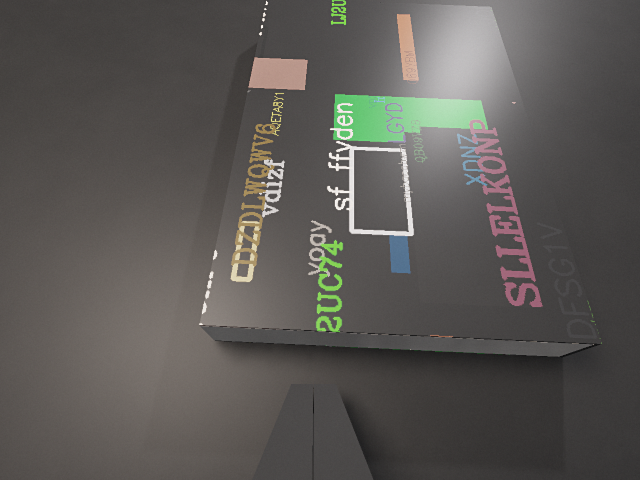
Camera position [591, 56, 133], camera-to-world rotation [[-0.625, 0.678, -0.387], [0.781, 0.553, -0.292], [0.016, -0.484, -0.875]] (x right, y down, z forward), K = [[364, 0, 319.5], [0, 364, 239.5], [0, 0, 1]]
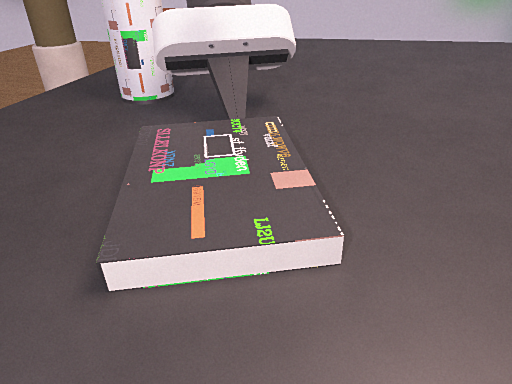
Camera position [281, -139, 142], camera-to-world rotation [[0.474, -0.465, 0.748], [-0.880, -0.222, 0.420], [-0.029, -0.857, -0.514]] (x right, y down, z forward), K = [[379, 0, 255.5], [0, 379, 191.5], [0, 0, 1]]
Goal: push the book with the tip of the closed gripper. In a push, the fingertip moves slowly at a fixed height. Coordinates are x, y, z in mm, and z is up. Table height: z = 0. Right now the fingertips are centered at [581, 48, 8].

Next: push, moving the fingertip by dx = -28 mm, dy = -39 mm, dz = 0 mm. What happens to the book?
It slides, and turns clockwise by about 10° (seen from above).
